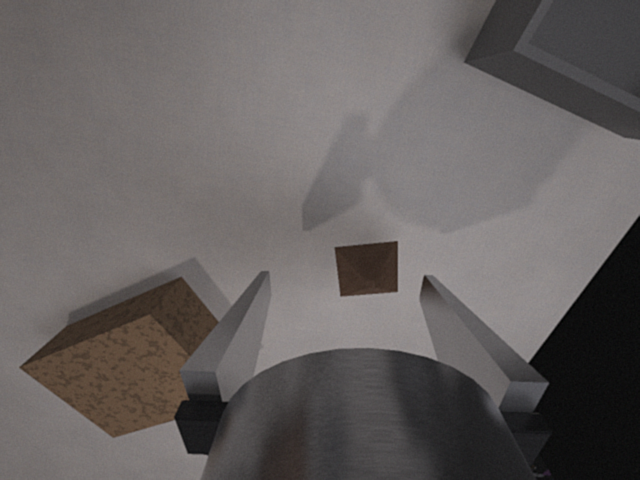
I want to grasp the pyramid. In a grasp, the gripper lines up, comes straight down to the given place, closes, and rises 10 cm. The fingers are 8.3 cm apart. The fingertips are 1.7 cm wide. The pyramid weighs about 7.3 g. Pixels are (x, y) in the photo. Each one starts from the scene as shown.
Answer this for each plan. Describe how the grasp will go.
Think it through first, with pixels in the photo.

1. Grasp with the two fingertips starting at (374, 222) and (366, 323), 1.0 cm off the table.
Way in: clear.
The fingers overlap it by 0.7 cm from their tips.
They meet a corner or a slope.
That's too steep for friction to hold.
Answer: It slips out of the fingers as they lift.

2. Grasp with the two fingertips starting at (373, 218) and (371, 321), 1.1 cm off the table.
Way in: clear.
The fingers overlap it by 0.6 cm from their tips.
They meet a corner or a slope.
That's too steep for friction to hold.
Answer: It slips out of the fingers as they lift.
